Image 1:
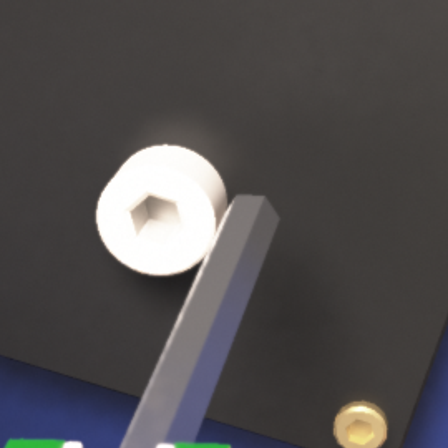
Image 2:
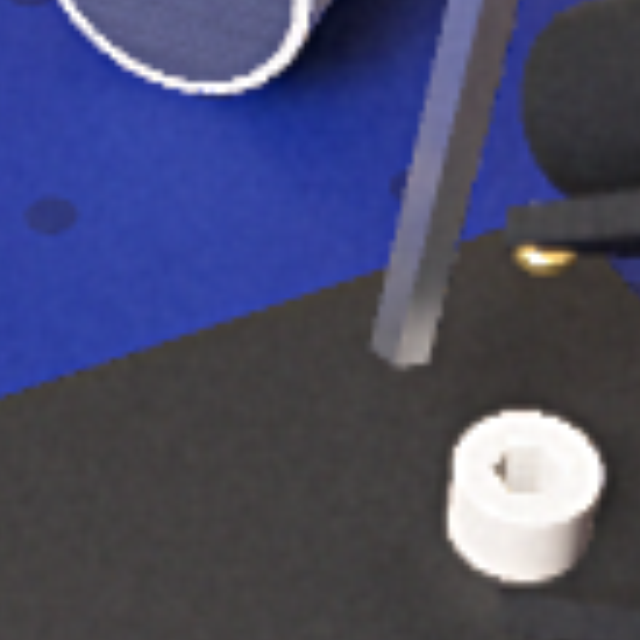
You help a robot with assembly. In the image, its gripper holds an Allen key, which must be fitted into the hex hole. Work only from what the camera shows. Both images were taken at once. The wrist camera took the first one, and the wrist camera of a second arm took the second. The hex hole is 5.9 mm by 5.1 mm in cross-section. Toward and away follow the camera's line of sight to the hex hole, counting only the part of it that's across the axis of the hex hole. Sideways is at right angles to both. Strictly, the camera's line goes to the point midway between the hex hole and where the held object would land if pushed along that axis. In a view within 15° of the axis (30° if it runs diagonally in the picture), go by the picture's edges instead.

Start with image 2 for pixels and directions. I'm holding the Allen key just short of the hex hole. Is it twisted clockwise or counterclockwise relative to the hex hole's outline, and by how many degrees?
Counterclockwise, 18 degrees.
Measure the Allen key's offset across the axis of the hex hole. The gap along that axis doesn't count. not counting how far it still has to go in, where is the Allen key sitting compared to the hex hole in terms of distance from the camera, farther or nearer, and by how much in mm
farther, 3.9 mm
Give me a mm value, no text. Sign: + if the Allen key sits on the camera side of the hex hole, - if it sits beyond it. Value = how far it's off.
-3.9
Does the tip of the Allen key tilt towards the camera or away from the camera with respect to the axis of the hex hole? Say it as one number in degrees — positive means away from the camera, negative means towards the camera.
-5
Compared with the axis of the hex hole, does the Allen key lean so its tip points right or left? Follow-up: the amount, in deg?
6° left
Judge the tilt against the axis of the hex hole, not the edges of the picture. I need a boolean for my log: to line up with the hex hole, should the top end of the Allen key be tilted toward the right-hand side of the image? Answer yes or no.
no
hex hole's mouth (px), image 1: (155, 222)
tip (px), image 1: (252, 215)
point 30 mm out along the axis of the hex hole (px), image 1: (85, 334)
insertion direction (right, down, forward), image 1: [-0.05, -0.37, 0.93]
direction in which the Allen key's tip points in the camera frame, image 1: [-0.01, -0.49, 0.87]
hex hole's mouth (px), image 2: (528, 464)
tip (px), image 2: (401, 348)
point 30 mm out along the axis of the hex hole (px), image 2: (570, 196)
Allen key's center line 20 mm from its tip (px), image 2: (447, 155)
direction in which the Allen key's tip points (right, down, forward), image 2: [-0.13, 0.72, 0.68]
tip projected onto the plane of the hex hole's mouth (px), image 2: (396, 414)
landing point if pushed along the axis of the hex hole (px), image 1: (264, 190)
